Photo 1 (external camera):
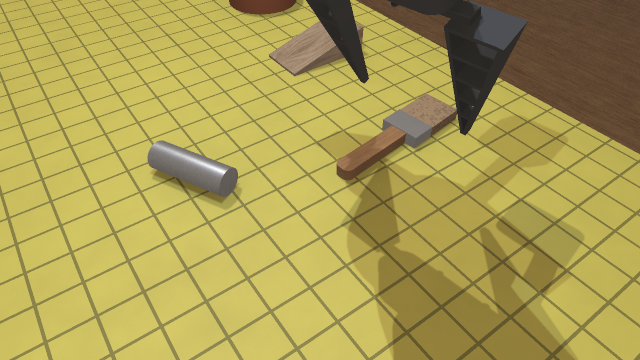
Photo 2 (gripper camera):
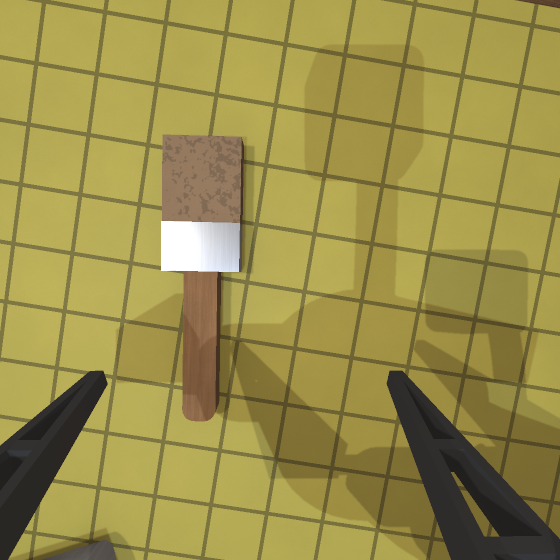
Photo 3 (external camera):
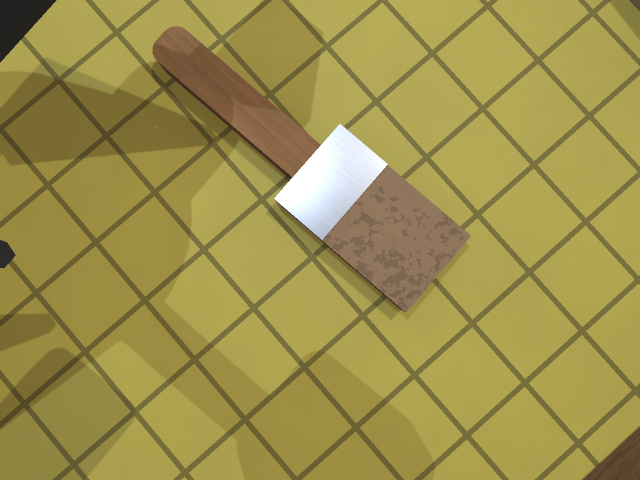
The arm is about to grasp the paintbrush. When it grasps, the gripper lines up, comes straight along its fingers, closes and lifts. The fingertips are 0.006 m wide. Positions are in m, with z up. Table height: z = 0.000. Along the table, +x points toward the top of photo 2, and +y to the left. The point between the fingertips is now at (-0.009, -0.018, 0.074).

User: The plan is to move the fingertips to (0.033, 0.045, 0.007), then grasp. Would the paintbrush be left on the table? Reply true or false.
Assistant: true

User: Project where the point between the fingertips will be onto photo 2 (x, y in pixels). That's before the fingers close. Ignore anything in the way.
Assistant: (144, 259)

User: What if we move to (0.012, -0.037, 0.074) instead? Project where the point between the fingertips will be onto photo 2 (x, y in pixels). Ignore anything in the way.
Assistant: (303, 316)

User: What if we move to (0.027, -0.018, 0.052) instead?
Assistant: (252, 272)

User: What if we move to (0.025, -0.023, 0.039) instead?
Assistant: (265, 275)

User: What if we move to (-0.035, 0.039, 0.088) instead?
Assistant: (56, 480)

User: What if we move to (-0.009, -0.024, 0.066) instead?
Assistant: (266, 369)

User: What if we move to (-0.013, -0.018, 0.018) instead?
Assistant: (257, 347)

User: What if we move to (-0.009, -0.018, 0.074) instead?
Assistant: (247, 377)
